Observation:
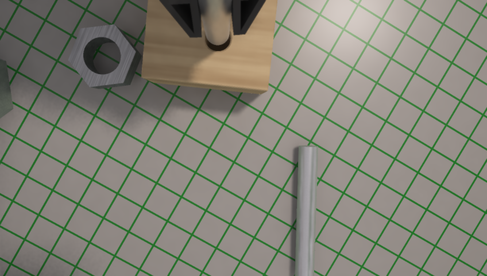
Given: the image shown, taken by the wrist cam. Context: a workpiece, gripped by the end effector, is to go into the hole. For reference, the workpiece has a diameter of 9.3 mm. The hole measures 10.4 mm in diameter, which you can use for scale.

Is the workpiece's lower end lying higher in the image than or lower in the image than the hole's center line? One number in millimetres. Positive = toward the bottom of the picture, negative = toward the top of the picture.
-0.9

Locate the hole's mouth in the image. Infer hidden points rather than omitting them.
[217, 38]

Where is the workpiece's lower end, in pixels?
[217, 33]

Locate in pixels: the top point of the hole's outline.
[217, 24]

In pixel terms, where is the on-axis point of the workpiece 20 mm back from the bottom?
[216, 21]

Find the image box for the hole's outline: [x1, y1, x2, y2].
[204, 24, 230, 51]

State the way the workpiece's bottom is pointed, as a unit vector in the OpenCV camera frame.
[-0.05, -0.06, 1.00]

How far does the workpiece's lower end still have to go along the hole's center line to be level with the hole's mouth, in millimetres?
Can't tell exactly from nearly end-on: roughly 1 to 19 mm. A look from the side would help.

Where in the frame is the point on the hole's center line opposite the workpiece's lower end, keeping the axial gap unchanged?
[217, 35]

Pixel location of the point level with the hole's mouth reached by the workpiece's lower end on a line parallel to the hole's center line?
[217, 35]
